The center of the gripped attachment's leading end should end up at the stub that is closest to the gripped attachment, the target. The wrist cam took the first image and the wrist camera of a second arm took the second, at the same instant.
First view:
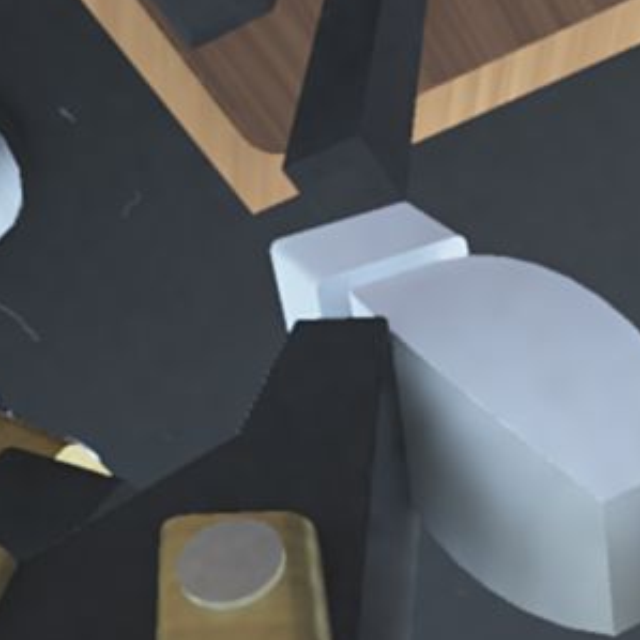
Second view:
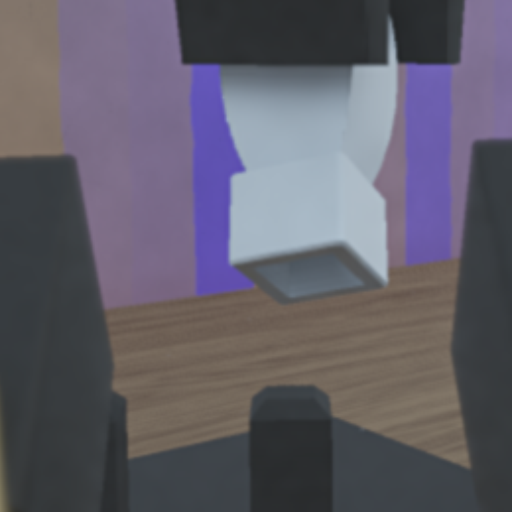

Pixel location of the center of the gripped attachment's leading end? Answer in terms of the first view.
[353, 288]
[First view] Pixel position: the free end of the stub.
[342, 196]
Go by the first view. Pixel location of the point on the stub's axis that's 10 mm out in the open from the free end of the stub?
[329, 271]
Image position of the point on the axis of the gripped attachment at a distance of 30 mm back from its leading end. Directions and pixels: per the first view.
[563, 461]
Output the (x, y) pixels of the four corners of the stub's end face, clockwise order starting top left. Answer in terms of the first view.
[304, 186], [350, 166], [379, 206], [334, 226]
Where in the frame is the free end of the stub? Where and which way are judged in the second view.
[290, 391]
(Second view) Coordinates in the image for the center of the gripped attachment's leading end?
[309, 276]
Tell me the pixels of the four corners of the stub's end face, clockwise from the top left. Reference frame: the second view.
[267, 385], [314, 385], [314, 398], [266, 398]
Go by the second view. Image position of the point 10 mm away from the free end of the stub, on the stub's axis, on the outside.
[289, 284]
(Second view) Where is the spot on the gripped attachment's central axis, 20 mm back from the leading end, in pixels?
[309, 90]
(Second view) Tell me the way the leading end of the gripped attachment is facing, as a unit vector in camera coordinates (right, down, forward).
[0.00, 0.89, -0.45]
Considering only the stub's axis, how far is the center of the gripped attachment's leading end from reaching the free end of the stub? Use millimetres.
10.5 mm
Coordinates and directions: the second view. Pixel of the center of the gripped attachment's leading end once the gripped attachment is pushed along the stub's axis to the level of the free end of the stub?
[310, 388]
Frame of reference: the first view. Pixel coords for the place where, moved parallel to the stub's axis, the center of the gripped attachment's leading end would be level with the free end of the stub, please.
[365, 208]
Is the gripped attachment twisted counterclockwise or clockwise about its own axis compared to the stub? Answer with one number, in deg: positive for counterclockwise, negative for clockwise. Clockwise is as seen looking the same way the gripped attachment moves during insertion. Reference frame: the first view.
-24.5
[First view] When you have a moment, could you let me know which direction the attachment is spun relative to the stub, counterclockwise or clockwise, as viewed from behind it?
Clockwise
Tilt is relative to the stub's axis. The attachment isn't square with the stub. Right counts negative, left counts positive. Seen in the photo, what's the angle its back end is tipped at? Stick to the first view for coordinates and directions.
-25.7°
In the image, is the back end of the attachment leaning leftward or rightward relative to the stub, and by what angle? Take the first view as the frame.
Rightward, 25.7°
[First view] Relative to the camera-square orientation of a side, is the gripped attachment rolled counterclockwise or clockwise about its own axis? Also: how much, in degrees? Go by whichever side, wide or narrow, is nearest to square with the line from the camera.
Clockwise, 35.6°
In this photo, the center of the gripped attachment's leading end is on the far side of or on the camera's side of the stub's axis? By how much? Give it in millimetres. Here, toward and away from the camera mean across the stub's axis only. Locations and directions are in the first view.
Far side, 0.8 mm
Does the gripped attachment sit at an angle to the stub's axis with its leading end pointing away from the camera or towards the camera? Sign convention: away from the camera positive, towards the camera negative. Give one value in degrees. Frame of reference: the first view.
22.4
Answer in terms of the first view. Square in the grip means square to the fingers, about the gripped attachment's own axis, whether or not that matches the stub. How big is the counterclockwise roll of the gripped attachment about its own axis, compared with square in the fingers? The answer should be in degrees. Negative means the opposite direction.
4.0
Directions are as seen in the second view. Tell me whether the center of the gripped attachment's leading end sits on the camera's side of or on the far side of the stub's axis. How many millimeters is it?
Far side, 1.0 mm
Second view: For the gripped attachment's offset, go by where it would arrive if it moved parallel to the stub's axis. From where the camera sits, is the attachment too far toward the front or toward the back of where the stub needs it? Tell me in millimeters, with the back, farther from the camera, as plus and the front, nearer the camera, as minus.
+1.0 mm
